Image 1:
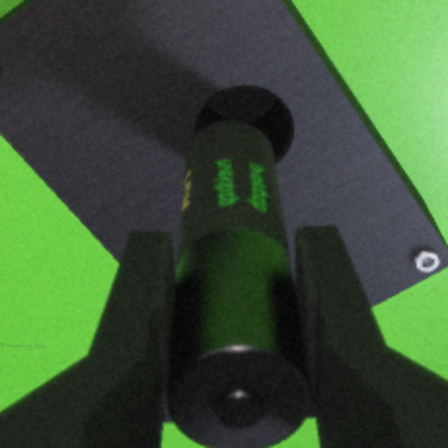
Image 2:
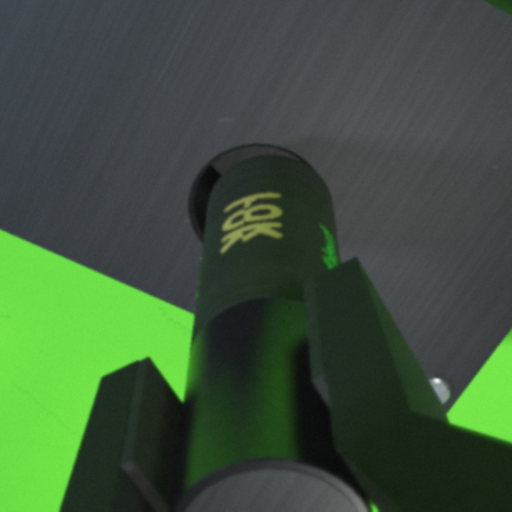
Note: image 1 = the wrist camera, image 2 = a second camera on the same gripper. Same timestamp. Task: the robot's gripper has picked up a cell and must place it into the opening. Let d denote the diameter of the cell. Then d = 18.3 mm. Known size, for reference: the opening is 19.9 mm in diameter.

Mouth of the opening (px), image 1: (244, 131)
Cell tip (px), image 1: (229, 159)
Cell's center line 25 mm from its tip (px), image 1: (232, 226)
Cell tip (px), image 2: (270, 211)
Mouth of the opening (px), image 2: (257, 207)
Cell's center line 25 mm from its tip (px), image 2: (271, 301)
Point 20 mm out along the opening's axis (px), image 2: (258, 274)
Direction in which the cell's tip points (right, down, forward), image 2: [0.00, -0.42, 0.91]
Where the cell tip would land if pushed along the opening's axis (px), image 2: (269, 185)
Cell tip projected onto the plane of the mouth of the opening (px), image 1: (229, 141)
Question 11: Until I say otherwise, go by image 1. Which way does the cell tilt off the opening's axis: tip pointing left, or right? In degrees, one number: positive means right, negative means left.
-0.4
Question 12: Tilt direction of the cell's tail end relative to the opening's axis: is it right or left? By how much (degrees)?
0.4° right
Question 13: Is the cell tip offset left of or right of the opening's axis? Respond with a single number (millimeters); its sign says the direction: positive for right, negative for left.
-3.5
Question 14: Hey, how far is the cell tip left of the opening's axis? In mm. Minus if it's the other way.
+3.5
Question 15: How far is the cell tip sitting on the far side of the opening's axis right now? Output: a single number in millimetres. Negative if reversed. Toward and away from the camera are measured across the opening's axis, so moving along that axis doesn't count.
+2.4
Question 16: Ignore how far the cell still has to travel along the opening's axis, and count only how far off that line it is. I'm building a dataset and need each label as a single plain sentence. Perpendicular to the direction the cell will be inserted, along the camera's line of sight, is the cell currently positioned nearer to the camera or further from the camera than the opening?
It is positioned further from the camera.
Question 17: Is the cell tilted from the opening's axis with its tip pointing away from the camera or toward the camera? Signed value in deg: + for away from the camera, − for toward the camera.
-1.5
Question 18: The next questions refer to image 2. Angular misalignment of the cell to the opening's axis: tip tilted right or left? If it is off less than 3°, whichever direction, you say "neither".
neither
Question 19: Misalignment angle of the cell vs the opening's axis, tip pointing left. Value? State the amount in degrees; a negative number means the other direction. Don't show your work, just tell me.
-1.0
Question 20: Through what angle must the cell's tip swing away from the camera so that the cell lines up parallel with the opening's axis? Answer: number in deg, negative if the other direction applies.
-1.1
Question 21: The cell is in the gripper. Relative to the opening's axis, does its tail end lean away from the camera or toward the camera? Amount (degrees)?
1.1° toward
